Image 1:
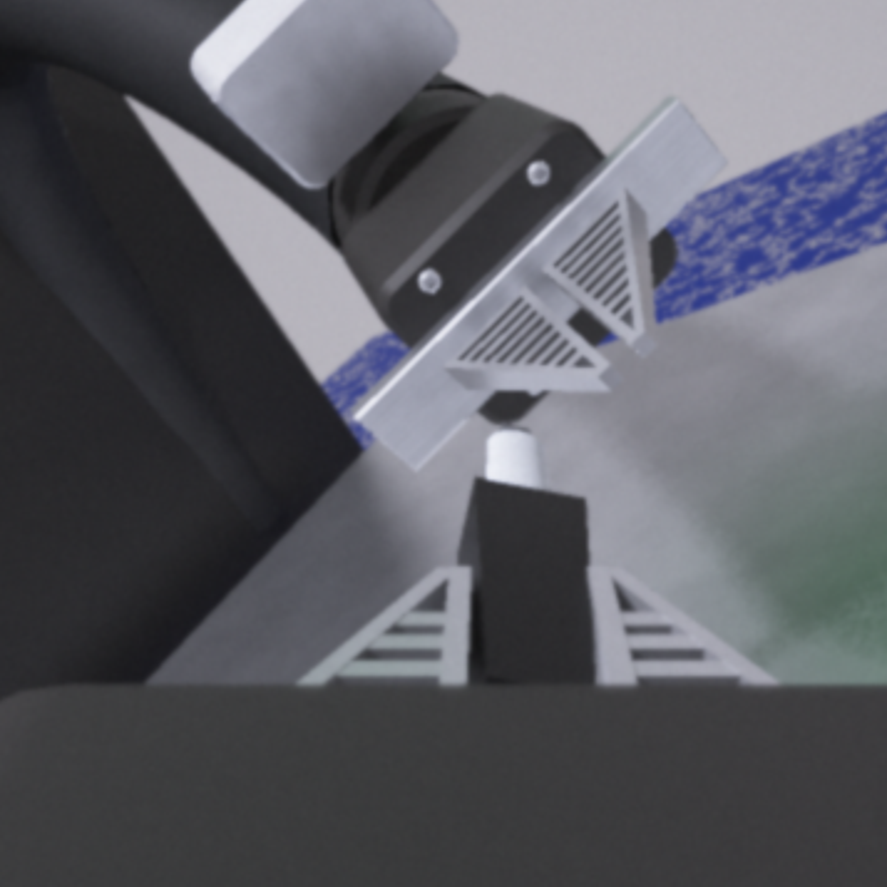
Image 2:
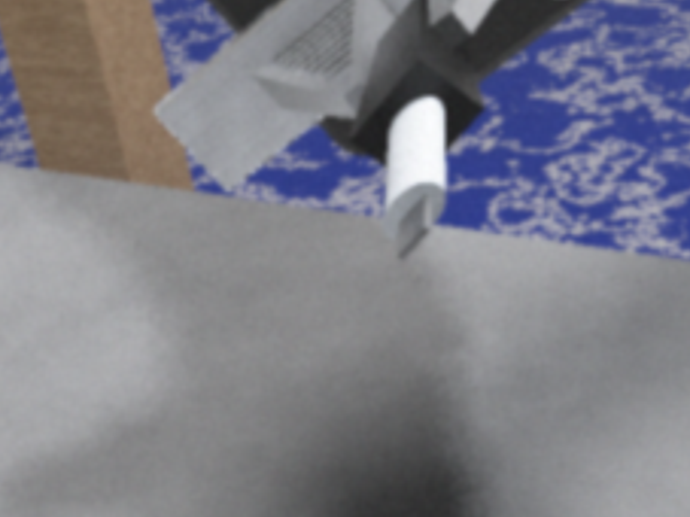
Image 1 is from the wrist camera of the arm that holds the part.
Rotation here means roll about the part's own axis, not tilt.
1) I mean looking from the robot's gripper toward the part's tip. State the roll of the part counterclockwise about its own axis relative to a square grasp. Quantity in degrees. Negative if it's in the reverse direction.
-12.0
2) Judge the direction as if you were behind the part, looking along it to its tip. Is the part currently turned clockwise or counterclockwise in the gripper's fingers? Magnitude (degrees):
clockwise, 12.0°
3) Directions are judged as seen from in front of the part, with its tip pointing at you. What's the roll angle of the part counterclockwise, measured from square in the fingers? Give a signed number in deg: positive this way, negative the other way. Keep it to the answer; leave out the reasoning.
12.0
